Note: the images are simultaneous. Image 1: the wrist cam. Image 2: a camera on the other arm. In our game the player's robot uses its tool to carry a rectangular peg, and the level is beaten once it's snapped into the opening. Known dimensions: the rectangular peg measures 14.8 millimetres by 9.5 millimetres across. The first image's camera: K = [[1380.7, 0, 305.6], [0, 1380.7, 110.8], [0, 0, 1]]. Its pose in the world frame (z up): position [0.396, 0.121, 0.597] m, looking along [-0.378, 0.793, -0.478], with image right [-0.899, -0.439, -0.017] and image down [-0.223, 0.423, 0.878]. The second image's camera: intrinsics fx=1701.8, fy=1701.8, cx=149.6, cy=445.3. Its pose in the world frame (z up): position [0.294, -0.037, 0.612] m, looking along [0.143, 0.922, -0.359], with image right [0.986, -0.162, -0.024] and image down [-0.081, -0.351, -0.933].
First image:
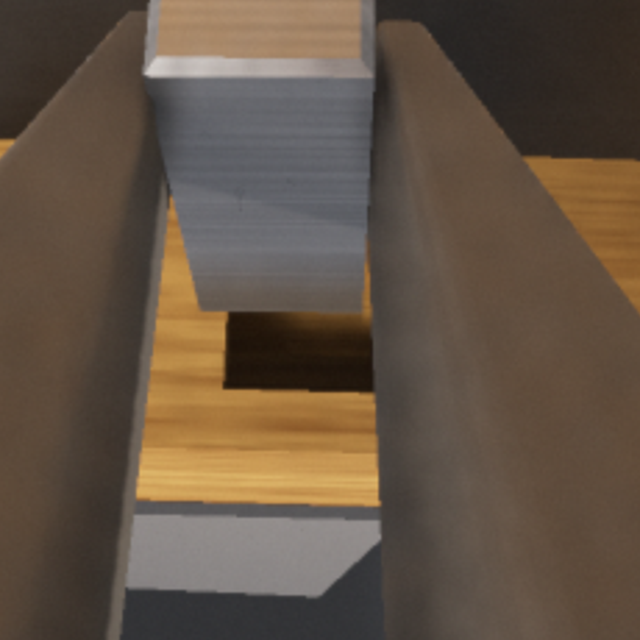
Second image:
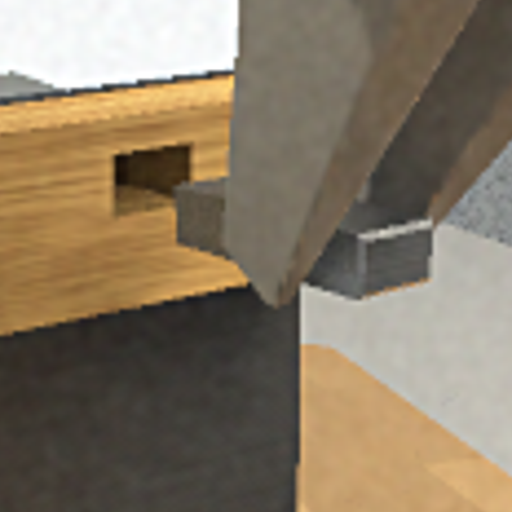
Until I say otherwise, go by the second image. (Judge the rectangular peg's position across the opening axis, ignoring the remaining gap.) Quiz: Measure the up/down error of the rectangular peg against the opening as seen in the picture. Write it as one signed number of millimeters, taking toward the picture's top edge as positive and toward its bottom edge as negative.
-1.5 mm
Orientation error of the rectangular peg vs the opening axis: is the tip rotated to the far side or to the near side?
Near side
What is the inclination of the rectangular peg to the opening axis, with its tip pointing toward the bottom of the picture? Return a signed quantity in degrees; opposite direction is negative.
+1
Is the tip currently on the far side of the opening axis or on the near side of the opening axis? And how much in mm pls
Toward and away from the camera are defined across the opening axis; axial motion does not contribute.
Far side, 3.4 mm
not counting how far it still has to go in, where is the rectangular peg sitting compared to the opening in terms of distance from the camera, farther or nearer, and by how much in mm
farther, 3.4 mm
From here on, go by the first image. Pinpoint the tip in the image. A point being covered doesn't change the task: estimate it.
[282, 267]
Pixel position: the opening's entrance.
[305, 339]
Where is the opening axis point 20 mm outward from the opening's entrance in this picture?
[314, 263]
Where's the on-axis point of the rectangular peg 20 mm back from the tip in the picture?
[274, 171]
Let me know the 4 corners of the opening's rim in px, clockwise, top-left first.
[227, 286], [384, 291], [386, 393], [222, 389]
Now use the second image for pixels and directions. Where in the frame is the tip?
[208, 206]
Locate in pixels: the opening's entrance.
[153, 180]
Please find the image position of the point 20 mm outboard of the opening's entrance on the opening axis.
[222, 201]
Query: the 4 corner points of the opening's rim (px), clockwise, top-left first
[111, 154], [192, 142], [193, 204], [113, 218]
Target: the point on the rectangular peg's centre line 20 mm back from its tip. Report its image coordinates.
[289, 229]
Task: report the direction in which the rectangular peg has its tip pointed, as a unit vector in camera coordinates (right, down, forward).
[-0.59, -0.28, 0.75]
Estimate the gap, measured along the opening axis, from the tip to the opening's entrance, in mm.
12.3 mm
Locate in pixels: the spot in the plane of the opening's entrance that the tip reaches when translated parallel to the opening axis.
[166, 193]
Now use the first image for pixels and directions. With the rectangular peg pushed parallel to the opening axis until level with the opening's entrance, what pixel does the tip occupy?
[279, 313]
